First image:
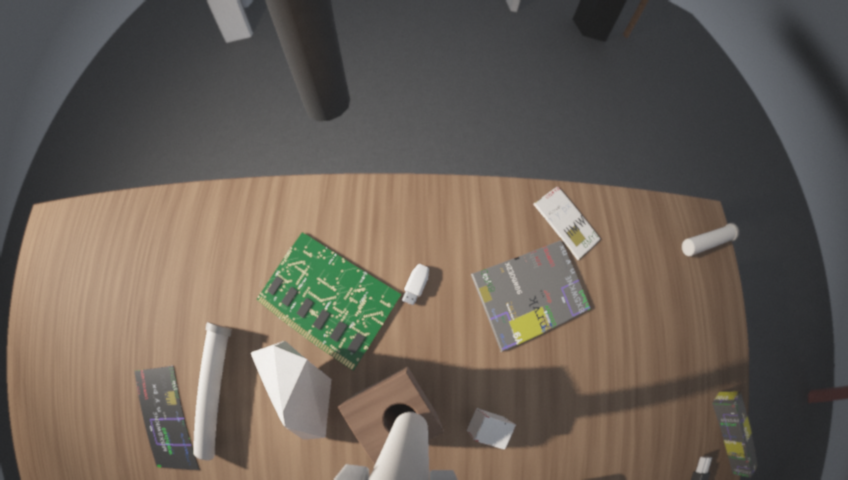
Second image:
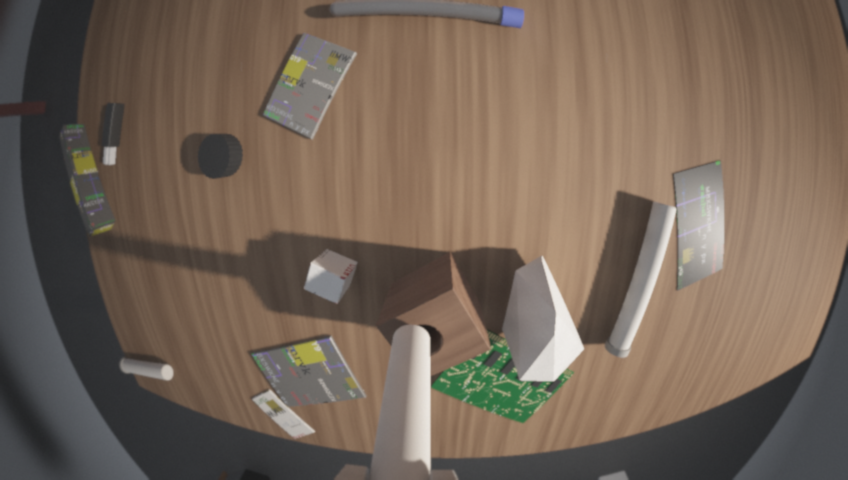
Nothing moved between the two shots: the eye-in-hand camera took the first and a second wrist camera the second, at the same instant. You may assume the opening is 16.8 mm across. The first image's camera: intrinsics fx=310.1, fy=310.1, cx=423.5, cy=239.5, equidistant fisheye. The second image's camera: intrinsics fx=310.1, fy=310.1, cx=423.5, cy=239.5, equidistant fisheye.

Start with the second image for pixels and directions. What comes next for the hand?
Swing the grasped vial's rear end 2 deg to the left, pivoting on its tip. Move the grasped vial 5 mm to the right and 3 mm away from the viewer. Then guide it straight in.
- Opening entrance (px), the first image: (400,419)
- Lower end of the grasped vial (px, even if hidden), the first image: (410,427)
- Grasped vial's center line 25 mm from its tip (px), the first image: (408,441)
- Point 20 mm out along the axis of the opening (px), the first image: (399,430)
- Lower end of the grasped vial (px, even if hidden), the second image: (411,338)
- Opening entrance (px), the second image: (423,341)
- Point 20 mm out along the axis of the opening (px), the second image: (420,368)
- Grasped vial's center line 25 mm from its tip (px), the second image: (408,376)
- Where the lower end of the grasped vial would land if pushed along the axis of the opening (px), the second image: (412,334)
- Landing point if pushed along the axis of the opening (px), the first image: (410,425)
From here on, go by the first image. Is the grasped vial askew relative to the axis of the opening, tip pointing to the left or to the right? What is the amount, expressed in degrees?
2 deg right
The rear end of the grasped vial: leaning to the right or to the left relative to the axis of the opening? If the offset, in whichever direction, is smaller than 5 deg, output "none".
none
